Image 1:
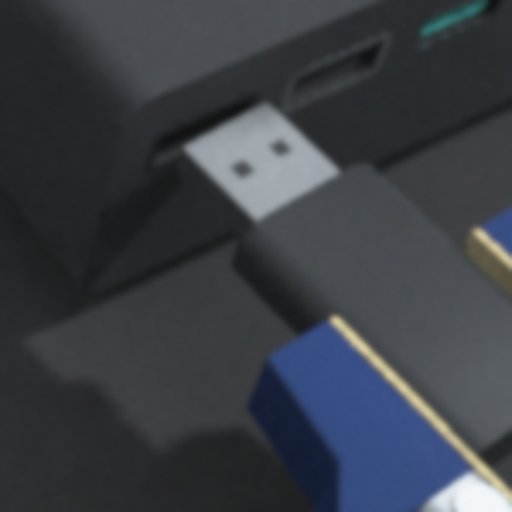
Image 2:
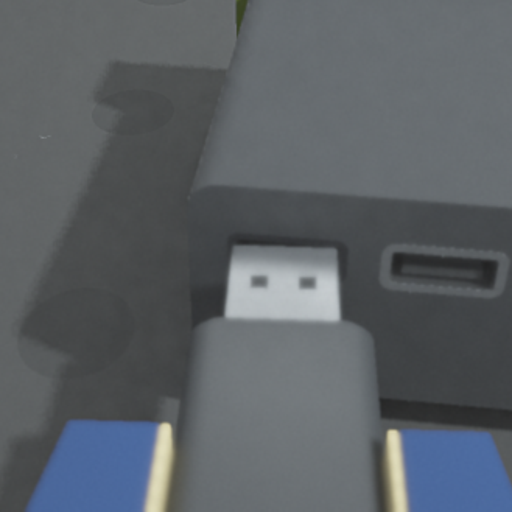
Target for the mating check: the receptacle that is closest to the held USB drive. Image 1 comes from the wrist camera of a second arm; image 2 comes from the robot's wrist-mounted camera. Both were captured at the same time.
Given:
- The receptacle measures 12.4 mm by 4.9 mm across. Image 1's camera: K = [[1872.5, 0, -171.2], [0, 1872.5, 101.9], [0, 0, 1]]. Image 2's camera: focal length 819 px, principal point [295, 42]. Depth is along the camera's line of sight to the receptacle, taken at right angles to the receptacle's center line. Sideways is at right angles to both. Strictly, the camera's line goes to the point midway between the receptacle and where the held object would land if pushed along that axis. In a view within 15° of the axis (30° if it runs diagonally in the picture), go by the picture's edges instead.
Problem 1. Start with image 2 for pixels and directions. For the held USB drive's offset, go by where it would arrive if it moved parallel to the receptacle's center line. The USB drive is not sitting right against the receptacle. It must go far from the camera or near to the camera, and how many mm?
Far from the camera, by 2 mm.

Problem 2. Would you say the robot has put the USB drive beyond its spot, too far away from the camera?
No

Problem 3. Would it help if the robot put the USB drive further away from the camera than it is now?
Yes

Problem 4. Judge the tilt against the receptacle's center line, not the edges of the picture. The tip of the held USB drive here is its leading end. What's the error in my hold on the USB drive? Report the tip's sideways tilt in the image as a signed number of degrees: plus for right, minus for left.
-4°
